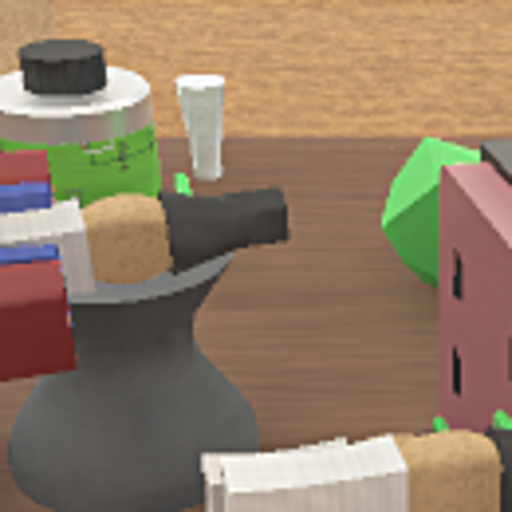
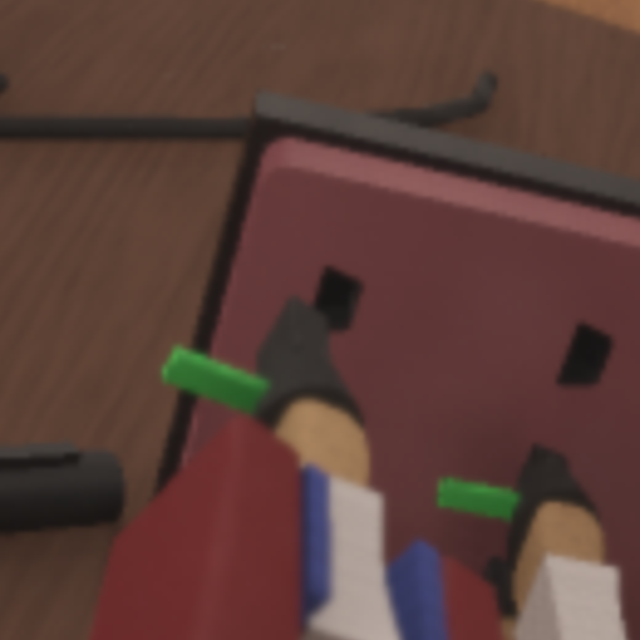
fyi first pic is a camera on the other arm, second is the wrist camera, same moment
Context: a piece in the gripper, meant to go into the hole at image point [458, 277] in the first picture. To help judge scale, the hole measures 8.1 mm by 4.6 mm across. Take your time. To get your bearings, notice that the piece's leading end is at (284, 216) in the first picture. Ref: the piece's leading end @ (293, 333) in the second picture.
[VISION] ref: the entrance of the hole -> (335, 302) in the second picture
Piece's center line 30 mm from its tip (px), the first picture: (72, 247)
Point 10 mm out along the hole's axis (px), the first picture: (392, 284)
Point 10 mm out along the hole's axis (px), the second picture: (337, 351)
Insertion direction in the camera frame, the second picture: [-0.02, -0.52, 0.86]
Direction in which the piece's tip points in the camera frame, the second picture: [-0.07, -0.56, 0.82]
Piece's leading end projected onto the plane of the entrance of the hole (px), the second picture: (293, 213)
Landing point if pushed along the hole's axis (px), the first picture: (446, 203)
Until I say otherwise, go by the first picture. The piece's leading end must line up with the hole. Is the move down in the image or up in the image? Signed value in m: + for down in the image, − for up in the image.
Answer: 0.0109
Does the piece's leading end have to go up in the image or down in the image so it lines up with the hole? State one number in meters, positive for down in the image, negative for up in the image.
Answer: 0.0109
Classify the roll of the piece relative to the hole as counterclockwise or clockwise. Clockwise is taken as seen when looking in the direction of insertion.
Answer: Clockwise
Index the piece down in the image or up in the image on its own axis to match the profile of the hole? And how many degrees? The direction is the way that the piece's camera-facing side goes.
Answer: Up, 13°
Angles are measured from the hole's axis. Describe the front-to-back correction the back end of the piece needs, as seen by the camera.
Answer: Leaning away from the camera
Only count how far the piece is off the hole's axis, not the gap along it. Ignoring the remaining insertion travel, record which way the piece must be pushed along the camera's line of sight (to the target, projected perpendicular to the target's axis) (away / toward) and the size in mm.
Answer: Toward, 2.9 mm
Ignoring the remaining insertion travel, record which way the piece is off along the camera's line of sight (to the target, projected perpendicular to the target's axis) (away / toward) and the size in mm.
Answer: Away, 2.9 mm
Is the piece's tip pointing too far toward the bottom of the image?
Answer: No
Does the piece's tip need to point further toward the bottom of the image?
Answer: Yes
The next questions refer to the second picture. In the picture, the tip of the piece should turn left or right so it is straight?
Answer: right
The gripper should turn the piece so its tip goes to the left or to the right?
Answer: So the tip goes to the right.
